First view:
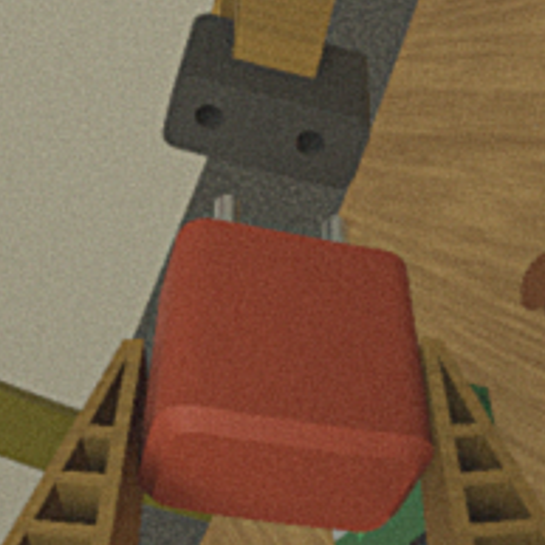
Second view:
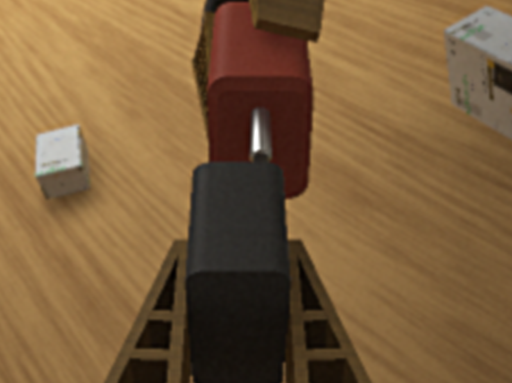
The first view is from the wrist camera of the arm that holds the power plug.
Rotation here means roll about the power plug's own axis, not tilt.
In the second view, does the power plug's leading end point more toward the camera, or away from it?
Toward
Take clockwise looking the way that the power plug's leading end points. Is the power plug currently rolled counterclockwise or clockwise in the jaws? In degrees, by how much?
Clockwise, 15°
